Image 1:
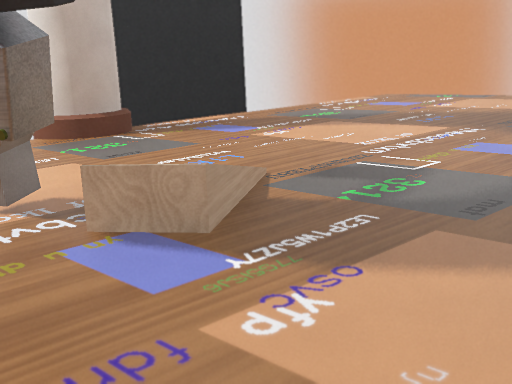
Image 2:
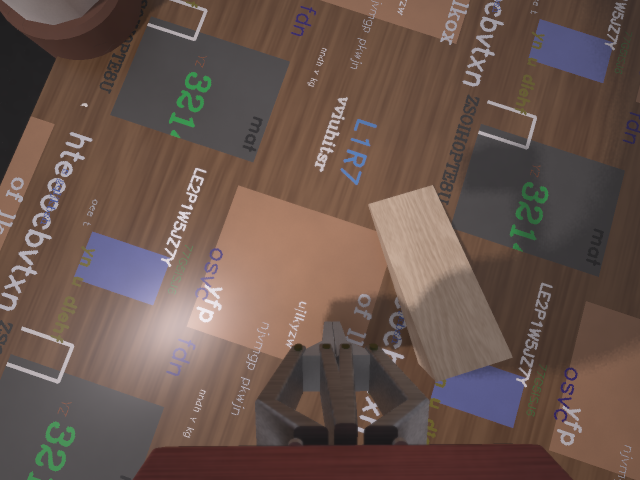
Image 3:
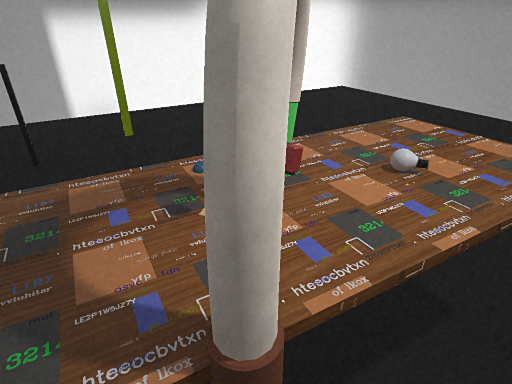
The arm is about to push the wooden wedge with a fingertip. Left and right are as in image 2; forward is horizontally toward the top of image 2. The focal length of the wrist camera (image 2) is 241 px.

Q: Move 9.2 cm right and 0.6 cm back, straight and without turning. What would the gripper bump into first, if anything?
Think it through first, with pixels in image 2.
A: Path of the gripper's tip: [331, 336] to [466, 345]
Height above the table: 0.6 cm to 0.6 cm
After 4.5 cm, a finger hits the wooden wedge at [419, 337].
Answer: The wooden wedge

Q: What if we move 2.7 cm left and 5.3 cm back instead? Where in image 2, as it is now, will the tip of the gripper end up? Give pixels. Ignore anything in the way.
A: [291, 418]

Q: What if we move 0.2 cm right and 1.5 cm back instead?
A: [334, 358]

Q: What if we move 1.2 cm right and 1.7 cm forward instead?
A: [349, 310]
